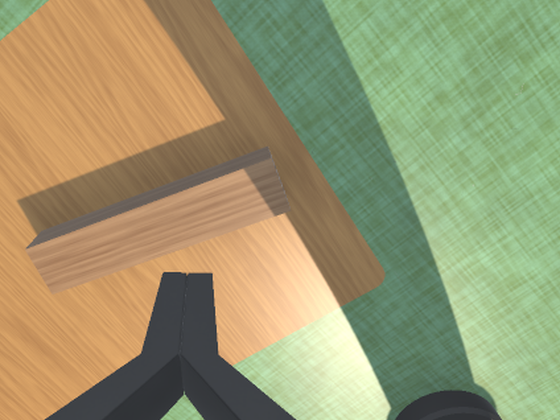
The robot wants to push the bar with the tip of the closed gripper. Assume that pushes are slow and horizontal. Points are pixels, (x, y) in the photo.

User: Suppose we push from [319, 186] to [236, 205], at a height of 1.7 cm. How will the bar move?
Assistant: It slides along with almost no turn.
